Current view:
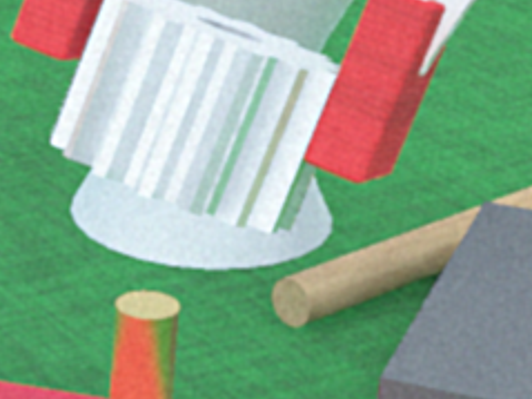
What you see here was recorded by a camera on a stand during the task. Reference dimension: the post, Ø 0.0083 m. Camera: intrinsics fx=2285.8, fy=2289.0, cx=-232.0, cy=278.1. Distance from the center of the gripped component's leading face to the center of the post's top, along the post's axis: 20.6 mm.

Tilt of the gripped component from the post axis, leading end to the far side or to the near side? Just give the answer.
near side

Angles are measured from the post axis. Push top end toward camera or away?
toward

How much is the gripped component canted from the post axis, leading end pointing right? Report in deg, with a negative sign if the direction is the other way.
-17

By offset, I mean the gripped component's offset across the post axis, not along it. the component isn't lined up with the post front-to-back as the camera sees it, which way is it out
forward, toward the camera

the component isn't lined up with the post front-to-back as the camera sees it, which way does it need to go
back, away from the camera

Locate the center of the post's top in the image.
(147, 305)

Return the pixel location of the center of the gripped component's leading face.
(169, 181)

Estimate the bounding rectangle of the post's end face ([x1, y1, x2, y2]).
[116, 291, 179, 319]

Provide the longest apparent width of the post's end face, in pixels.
63 px

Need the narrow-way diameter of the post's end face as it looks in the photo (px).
27 px

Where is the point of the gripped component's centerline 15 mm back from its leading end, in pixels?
(214, 69)

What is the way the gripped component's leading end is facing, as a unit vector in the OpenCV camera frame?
[-0.32, 0.91, 0.26]

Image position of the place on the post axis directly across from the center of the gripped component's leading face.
(157, 160)

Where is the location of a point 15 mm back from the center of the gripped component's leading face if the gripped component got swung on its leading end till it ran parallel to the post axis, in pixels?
(177, 68)

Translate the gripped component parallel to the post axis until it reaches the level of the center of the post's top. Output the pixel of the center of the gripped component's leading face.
(159, 328)
